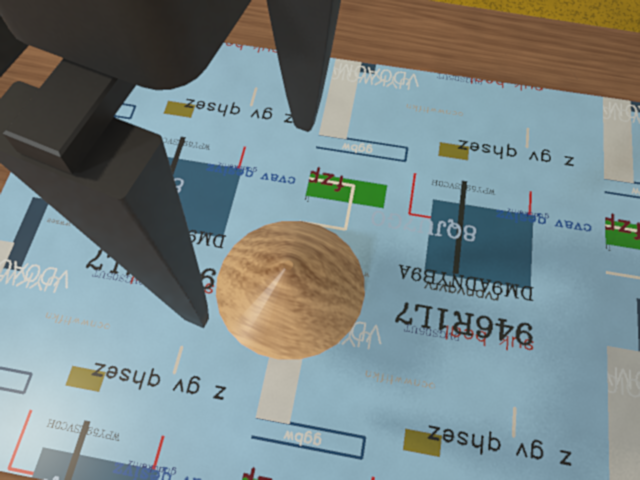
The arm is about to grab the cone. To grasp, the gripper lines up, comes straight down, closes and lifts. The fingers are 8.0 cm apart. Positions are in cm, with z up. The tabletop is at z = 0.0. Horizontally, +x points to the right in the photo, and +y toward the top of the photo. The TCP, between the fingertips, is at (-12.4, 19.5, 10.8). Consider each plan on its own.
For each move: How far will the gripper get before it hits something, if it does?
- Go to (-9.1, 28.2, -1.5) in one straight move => About 10.0 cm
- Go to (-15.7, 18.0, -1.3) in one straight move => About 9.6 cm
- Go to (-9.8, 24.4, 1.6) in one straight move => About 9.8 cm
